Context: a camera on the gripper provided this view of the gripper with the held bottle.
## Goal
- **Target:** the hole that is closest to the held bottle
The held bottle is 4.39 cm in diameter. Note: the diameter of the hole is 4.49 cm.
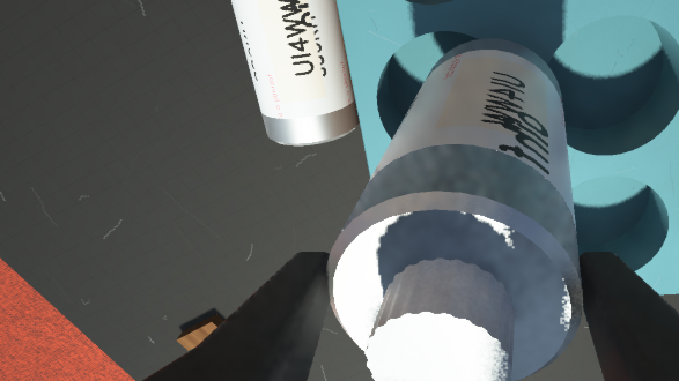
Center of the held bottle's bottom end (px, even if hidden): (491, 107)
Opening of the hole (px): (446, 103)
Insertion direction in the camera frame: [0.03, -0.49, 0.87]
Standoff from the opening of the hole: 4.4 mm
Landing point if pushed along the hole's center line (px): (490, 103)

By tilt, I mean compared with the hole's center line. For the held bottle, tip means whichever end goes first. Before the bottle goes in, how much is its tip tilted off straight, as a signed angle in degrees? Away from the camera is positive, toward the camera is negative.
-2.7°

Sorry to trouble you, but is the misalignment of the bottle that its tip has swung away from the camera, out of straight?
No

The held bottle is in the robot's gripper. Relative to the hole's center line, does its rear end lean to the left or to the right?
Left
